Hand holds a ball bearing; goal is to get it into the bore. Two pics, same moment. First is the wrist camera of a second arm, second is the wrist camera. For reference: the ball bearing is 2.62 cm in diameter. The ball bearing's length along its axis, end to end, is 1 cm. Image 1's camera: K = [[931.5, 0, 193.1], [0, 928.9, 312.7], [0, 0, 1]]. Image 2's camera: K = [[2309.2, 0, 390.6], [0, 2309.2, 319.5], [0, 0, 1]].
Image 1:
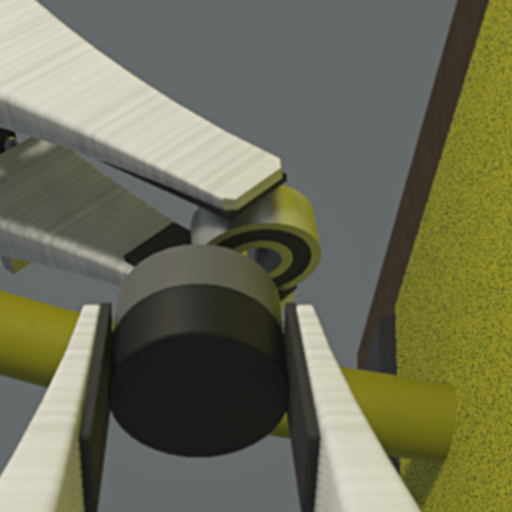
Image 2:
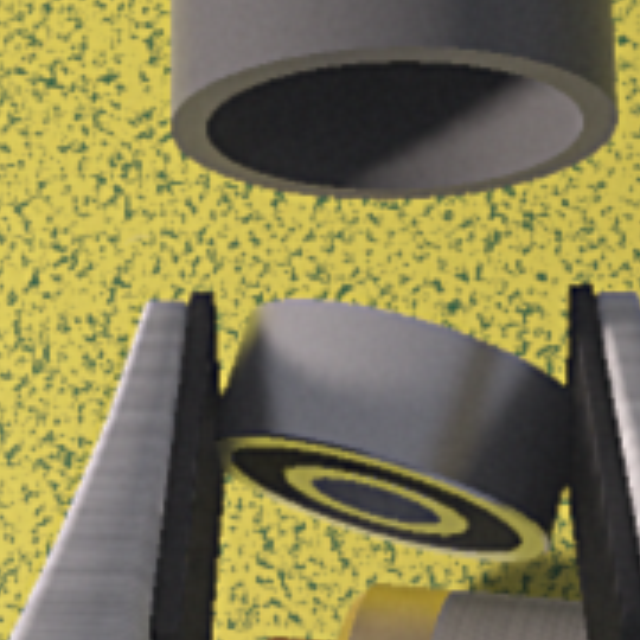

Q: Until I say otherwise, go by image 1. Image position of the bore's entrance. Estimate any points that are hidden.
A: (198, 310)
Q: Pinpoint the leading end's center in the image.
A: (257, 262)
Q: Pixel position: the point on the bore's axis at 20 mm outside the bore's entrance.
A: (197, 248)
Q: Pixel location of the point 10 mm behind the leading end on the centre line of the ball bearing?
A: (252, 223)
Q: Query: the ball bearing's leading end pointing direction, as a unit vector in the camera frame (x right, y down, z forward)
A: [0.08, 0.84, -0.53]
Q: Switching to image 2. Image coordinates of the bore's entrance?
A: (394, 130)
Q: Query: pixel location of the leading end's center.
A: (415, 370)
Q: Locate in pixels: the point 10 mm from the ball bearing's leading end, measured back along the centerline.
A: (377, 496)
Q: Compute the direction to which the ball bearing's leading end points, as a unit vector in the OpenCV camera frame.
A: [0.28, -0.92, 0.29]
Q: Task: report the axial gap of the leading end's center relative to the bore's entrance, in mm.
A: 15 mm
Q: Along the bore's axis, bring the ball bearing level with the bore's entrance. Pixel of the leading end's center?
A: (410, 184)
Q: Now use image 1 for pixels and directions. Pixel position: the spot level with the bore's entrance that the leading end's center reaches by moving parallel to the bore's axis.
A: (261, 308)
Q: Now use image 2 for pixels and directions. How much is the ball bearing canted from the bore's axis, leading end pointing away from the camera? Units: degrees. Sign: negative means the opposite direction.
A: 2.6
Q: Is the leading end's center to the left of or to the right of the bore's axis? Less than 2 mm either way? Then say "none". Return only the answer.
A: none
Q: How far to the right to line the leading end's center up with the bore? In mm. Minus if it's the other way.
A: -1
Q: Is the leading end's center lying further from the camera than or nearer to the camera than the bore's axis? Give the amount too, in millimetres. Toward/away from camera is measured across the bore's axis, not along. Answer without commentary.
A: further, 12 mm
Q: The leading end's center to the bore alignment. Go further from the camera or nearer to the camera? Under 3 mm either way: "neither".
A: nearer
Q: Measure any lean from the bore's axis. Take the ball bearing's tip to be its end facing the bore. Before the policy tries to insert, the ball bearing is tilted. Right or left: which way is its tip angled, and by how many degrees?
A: Right, 17.5 degrees
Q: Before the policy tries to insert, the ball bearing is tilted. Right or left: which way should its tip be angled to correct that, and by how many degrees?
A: Left, 17.5 degrees
